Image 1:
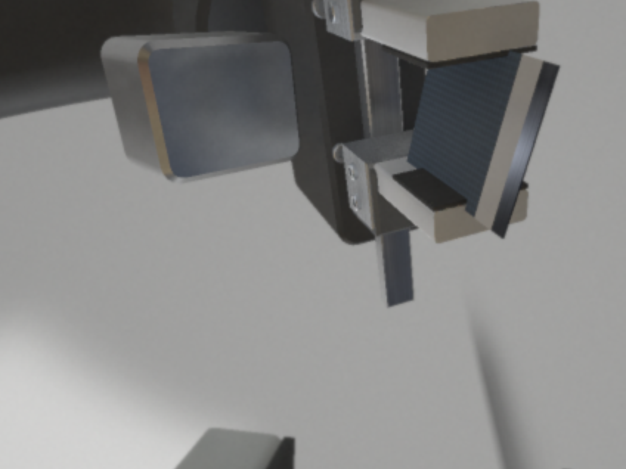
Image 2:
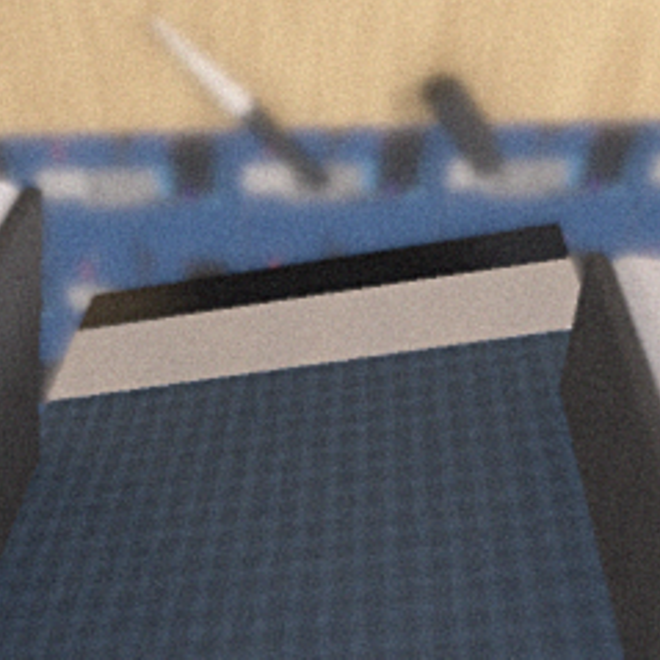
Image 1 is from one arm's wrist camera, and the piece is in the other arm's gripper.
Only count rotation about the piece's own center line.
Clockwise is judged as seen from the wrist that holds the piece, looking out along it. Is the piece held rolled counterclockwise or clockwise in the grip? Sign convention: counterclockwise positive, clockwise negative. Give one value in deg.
18
